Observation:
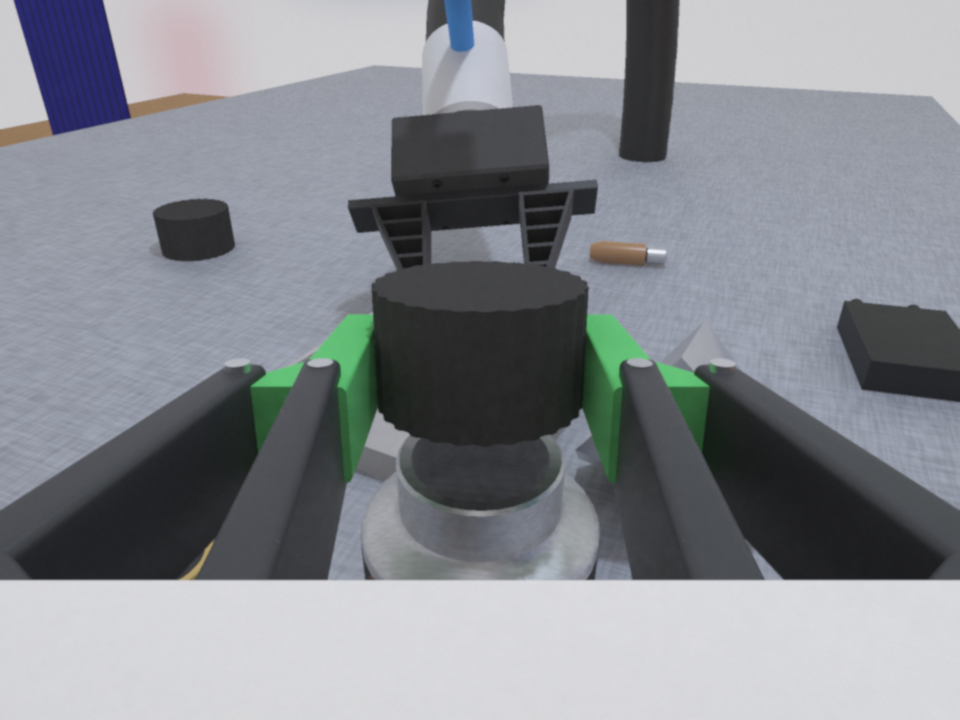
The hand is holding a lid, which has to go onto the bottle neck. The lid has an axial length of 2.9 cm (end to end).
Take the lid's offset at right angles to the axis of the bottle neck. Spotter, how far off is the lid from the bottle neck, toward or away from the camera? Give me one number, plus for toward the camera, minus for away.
-4.5 mm
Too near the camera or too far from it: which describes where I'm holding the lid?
Too far from it.
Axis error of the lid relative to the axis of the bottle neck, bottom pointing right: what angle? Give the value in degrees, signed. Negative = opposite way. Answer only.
0
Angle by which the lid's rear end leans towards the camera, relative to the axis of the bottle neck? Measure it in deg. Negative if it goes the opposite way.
-10
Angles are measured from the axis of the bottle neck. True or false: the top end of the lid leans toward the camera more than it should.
False
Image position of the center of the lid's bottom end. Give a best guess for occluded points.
[479, 400]
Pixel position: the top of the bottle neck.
[480, 455]
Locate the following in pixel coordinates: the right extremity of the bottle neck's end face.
[561, 455]
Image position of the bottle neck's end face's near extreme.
[480, 510]
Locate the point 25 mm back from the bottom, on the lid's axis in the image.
[479, 298]
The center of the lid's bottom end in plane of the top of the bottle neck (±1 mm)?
no
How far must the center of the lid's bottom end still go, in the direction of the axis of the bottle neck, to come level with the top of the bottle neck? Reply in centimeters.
1.29 cm
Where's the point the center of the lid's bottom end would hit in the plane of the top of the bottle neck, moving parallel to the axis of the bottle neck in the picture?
[479, 444]
